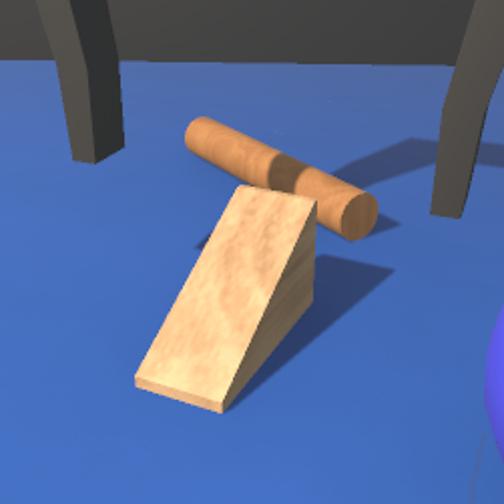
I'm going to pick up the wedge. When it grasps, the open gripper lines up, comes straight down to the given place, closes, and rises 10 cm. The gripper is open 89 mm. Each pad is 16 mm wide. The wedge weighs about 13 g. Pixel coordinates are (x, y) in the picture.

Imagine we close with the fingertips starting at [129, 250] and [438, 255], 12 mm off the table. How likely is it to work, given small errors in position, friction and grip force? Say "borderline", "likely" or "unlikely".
borderline
